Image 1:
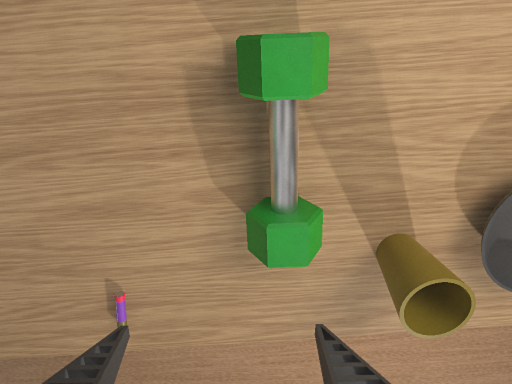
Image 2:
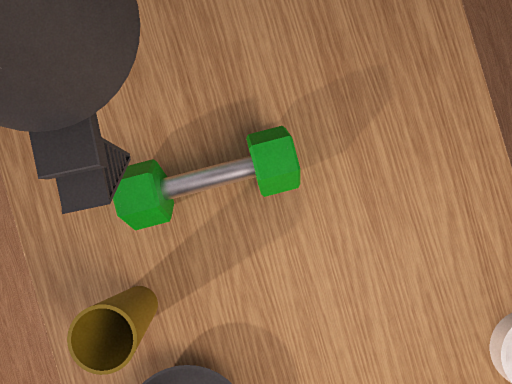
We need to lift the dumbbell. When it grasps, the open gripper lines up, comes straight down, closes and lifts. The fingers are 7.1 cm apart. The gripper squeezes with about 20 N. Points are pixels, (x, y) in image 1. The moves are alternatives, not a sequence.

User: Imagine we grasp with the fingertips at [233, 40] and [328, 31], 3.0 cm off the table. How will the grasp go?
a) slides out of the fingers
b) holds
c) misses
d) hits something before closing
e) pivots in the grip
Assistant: a

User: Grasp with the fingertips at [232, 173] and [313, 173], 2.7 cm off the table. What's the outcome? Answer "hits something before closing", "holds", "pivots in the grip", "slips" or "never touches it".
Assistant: pivots in the grip
